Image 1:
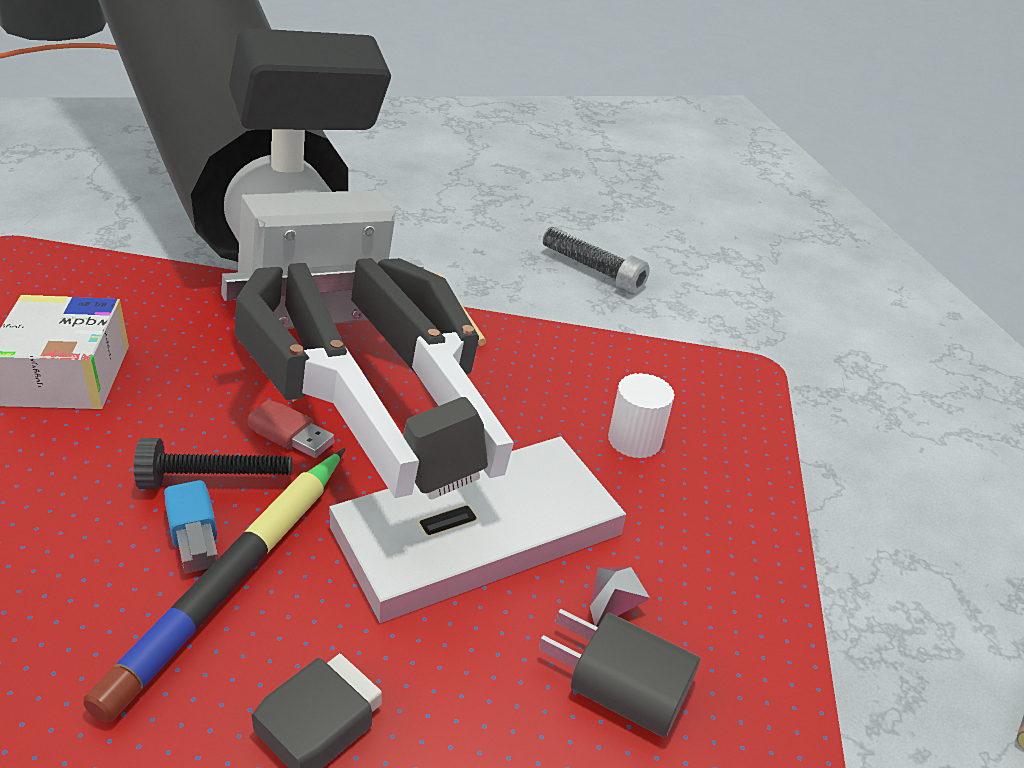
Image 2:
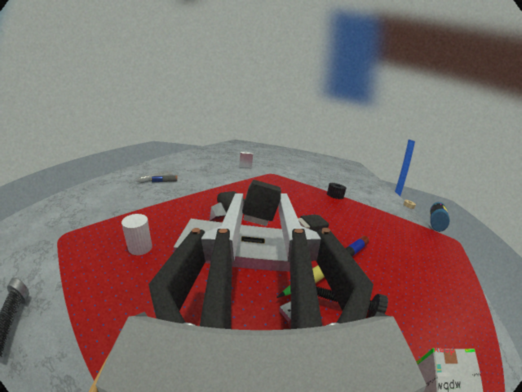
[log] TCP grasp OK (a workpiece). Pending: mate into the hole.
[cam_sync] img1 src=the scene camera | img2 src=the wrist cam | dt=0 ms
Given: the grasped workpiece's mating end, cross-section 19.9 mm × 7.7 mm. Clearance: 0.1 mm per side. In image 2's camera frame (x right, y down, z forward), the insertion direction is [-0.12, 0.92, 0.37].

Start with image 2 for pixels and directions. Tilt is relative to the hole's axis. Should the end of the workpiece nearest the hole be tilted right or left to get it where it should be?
right

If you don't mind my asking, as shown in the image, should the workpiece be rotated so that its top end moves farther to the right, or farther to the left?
Its top end should move 9° farther to the left.

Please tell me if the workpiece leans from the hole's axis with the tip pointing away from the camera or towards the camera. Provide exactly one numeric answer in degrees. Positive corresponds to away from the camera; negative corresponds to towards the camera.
0

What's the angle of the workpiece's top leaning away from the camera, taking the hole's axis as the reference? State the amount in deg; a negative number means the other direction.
0
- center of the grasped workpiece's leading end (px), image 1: (451, 482)
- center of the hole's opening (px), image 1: (448, 520)
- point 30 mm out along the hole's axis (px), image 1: (452, 459)
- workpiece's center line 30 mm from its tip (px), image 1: (442, 421)
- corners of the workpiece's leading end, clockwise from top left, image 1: (421, 486), (471, 465), (481, 478), (430, 501)
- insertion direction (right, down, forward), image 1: [-0.10, 0.78, 0.61]
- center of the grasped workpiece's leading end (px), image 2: (255, 220)
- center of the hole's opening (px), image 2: (253, 239)
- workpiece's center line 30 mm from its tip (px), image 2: (266, 188)
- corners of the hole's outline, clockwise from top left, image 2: (241, 236), (264, 238), (264, 243), (241, 241)
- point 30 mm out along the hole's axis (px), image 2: (256, 208)
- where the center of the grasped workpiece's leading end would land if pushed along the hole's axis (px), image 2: (252, 239)
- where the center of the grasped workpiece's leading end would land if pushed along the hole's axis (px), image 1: (448, 520)

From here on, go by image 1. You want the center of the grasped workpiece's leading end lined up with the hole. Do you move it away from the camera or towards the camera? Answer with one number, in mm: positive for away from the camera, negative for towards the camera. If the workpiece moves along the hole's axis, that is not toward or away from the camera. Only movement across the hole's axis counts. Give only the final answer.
0.0
